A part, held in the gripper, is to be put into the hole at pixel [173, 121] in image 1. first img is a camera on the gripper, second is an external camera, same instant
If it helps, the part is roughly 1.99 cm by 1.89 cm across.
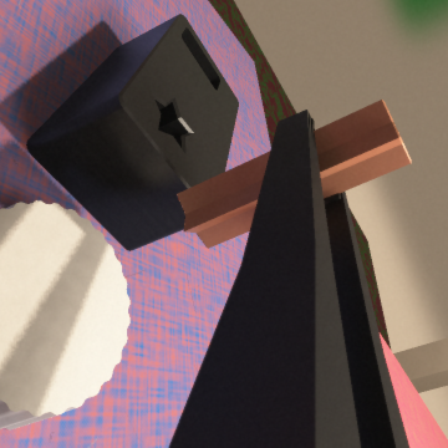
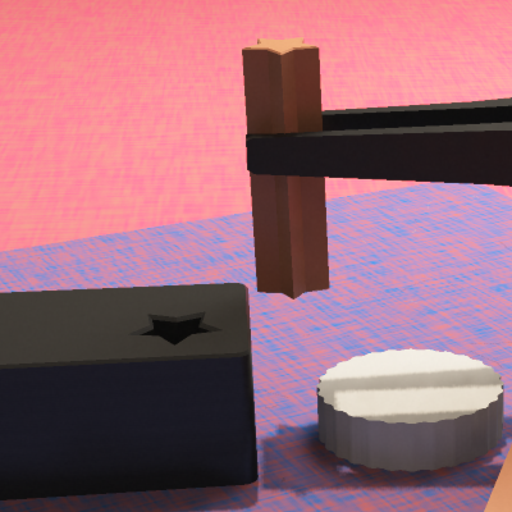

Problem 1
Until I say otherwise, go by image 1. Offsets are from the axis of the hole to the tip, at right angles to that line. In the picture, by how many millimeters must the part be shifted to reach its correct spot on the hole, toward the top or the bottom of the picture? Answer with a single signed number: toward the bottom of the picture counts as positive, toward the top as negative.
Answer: -32.5 mm
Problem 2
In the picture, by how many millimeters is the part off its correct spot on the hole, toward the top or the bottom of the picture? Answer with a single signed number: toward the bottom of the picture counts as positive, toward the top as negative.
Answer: +32.5 mm
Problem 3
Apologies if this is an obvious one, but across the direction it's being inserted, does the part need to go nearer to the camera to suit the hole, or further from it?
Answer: further
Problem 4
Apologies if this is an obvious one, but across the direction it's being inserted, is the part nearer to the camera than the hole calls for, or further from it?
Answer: nearer
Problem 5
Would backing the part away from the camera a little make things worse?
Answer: No
